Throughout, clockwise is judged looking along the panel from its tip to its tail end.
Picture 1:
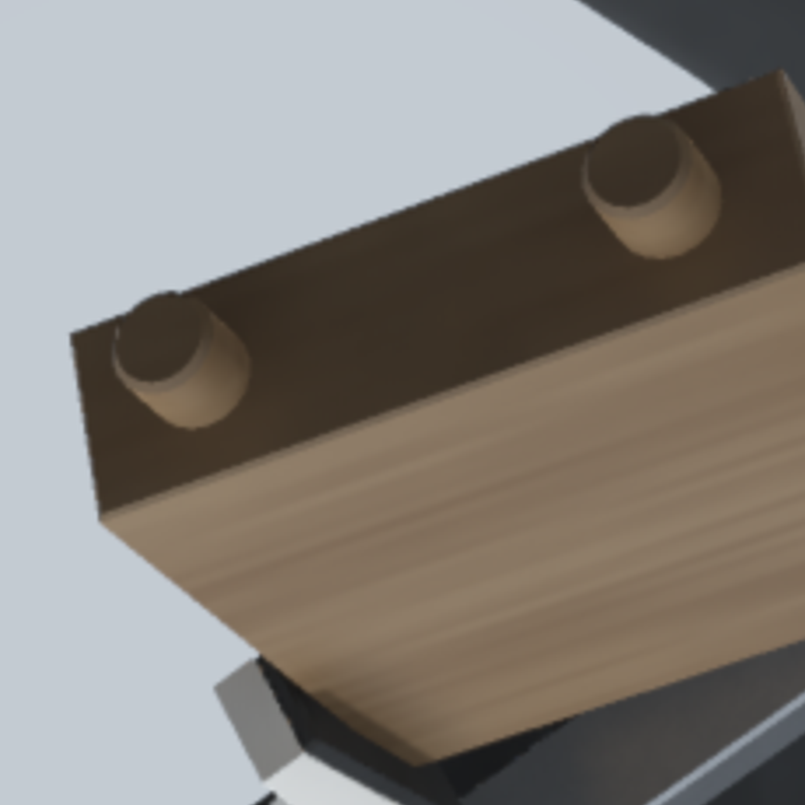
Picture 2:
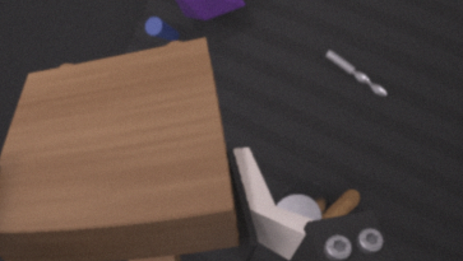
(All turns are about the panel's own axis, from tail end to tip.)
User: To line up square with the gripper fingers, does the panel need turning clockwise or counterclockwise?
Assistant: counterclockwise

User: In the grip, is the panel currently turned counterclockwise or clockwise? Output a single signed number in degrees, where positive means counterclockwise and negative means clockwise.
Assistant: -17

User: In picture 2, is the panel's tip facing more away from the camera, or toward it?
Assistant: away
